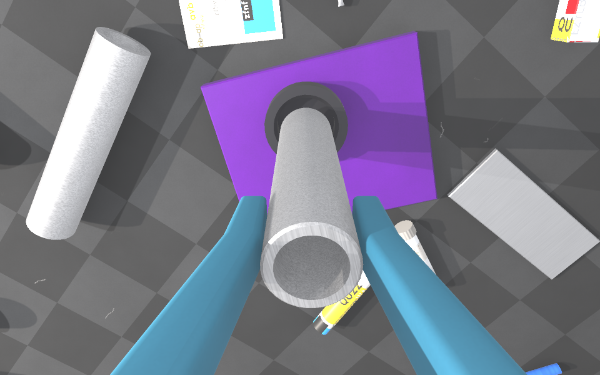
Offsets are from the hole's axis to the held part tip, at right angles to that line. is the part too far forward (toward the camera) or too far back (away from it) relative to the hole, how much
too far back, 2.8 mm
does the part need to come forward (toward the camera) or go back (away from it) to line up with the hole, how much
forward, 2.8 mm
